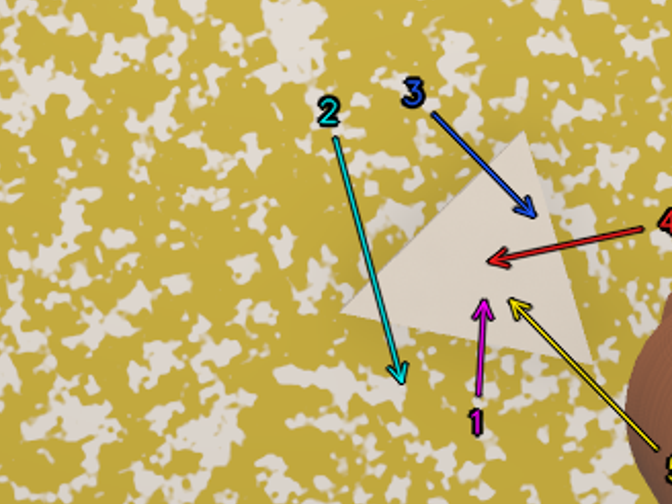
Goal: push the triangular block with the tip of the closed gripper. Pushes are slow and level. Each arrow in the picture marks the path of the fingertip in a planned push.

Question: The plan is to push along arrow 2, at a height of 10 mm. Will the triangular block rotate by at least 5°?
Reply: Yes

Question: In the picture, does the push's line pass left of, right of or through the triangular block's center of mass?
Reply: Left of it

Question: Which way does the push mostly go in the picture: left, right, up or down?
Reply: down

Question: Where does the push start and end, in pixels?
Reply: From (335, 138) to (401, 381)
